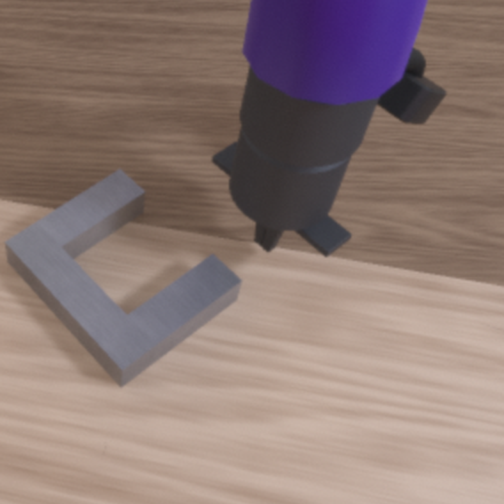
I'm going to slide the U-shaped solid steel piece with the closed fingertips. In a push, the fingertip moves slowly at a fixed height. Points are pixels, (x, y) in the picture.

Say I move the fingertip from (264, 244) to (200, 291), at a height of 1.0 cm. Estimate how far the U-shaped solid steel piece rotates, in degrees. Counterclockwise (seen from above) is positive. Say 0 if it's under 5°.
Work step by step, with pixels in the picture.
In the picture, it goes mostly left.
The center of mass is at (109, 278).
The push's line passes below the center of mass.
Pushing left, below the center of mass, turns it clockwise.
Answer: -9
